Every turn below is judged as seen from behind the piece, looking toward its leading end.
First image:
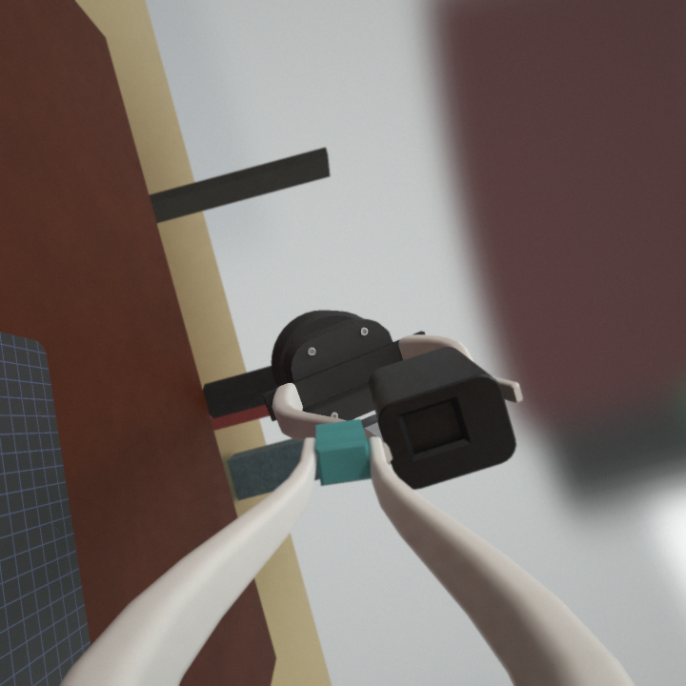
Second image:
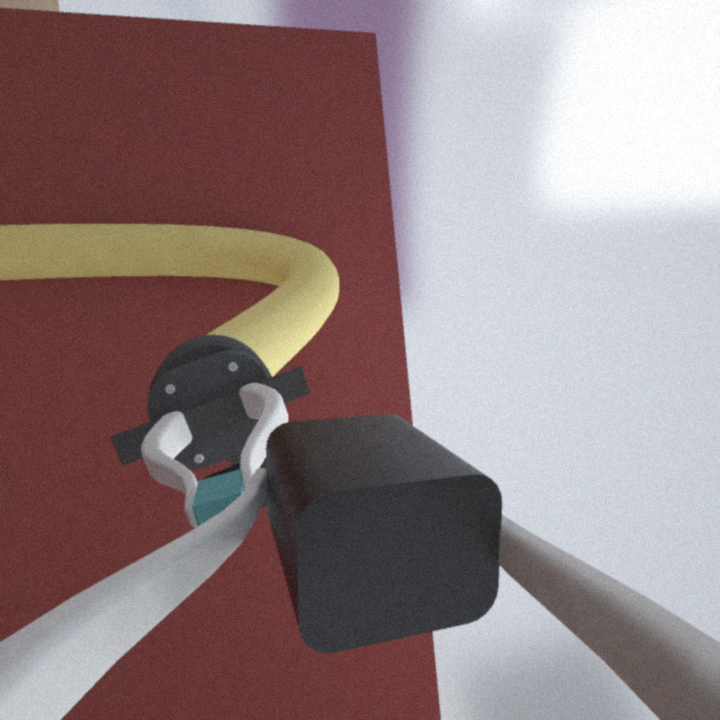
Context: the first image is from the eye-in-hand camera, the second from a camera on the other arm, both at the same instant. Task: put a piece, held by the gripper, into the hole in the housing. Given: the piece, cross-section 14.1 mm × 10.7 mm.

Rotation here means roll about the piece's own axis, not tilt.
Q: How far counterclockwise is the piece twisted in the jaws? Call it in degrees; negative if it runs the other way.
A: 7
